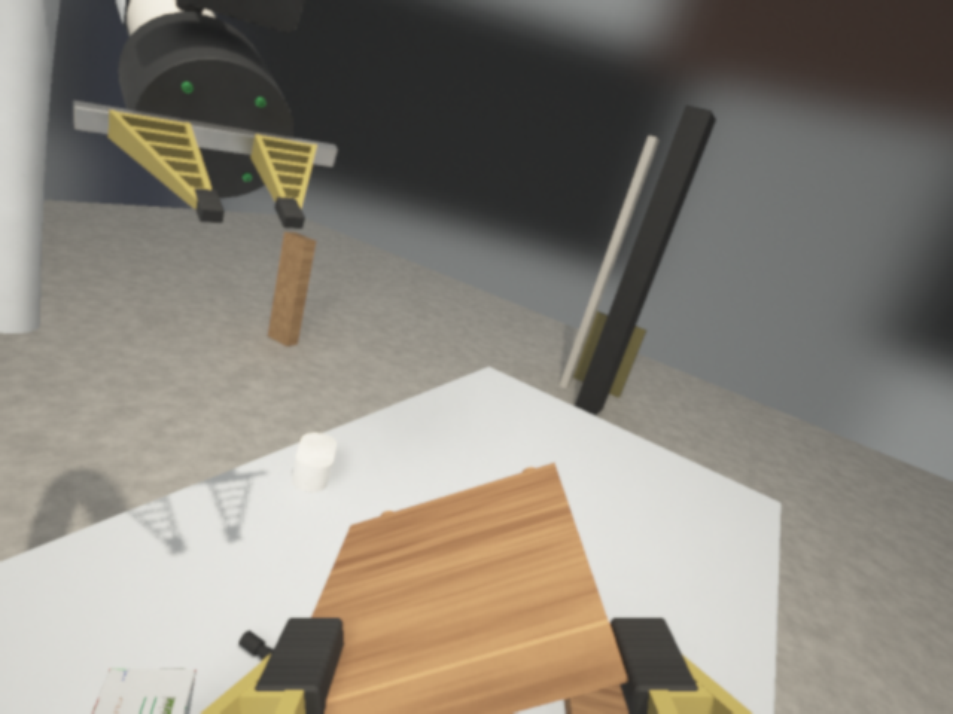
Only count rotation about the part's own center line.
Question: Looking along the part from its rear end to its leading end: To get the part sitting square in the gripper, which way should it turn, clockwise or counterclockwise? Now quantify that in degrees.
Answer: clockwise, 18°
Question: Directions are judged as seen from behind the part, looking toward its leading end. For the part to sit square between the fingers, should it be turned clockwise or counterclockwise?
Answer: clockwise
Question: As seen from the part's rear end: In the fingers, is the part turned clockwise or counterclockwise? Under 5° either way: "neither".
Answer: counterclockwise
